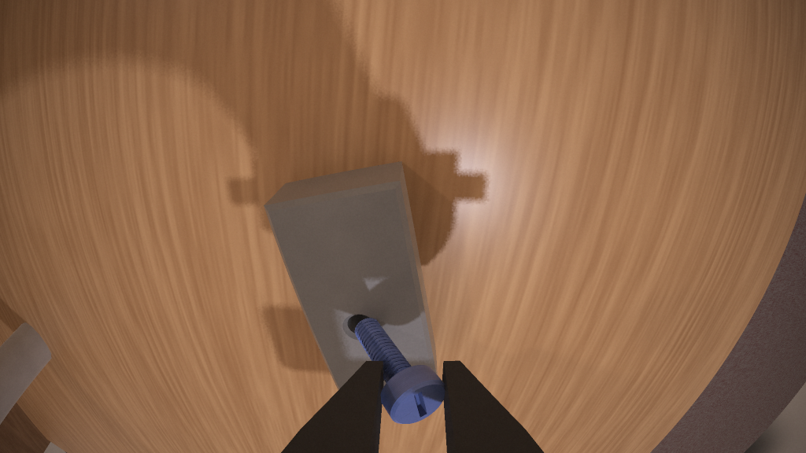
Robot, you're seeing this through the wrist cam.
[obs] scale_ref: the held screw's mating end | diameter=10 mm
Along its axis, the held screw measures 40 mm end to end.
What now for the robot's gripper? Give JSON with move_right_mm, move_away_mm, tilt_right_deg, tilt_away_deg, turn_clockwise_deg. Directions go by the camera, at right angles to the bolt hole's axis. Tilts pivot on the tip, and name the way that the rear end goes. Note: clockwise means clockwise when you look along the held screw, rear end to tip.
{"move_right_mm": -2.2, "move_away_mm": 2.5, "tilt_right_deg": -28, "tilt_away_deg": 7, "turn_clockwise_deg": 0}
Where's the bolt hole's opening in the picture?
[360, 327]
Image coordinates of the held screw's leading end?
[366, 327]
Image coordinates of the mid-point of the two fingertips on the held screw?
[413, 370]
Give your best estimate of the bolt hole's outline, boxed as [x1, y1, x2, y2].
[346, 317, 374, 337]
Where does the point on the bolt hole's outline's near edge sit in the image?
[362, 317]
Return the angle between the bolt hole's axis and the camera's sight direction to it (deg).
42°
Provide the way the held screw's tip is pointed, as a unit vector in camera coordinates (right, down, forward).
[-0.46, -0.36, 0.81]
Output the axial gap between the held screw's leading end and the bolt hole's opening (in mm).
2.3 mm
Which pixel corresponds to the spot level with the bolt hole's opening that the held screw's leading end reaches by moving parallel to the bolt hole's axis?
[367, 323]
